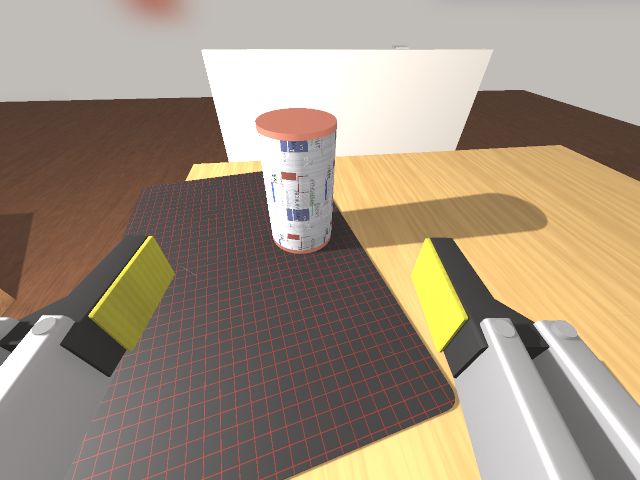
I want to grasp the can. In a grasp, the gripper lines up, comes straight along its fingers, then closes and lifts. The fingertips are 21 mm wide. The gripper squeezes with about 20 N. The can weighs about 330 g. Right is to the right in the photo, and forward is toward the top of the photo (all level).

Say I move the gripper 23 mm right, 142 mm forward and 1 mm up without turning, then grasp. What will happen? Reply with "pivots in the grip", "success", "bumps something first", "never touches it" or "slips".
bumps something first

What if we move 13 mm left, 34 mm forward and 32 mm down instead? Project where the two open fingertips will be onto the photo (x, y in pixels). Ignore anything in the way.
(192, 252) and (362, 253)

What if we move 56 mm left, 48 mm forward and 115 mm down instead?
(180, 309) and (296, 310)
